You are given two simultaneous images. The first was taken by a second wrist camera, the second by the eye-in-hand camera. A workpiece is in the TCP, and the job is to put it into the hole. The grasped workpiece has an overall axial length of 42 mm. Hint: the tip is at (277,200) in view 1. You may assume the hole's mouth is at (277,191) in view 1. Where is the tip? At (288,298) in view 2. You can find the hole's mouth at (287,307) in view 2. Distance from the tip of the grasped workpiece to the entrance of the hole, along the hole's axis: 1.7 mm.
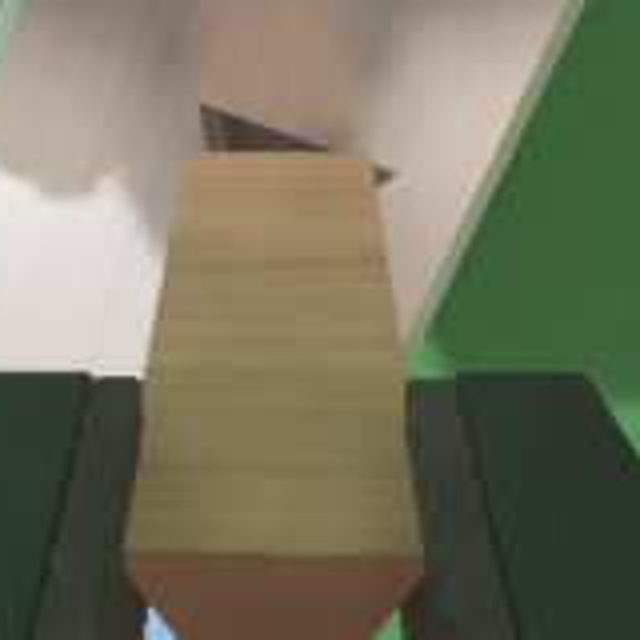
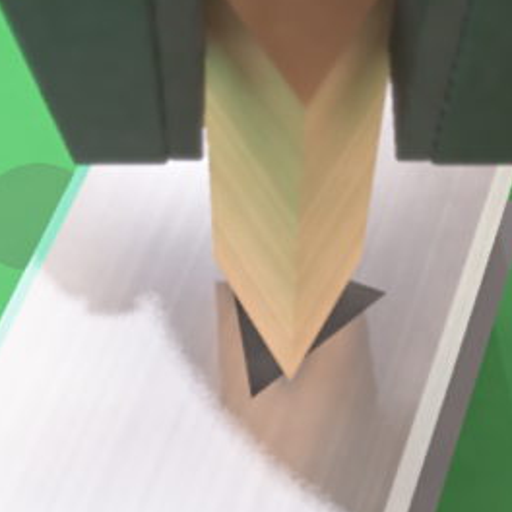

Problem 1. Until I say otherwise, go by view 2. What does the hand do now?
Twist the workpiece 21° clockwise, as seen from its rear end. Then slide it straight in.
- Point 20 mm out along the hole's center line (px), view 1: (278,333)
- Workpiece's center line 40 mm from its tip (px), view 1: (273,593)
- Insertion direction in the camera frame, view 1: [0.04, -0.37, 0.93]
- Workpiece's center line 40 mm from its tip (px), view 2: (301,21)
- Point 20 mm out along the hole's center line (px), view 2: (295,198)
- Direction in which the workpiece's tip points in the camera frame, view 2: [0.01, 0.51, 0.86]
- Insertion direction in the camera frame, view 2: [0.00, 0.51, 0.86]
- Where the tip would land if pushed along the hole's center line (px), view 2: (287,306)
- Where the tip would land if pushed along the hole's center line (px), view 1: (277,190)
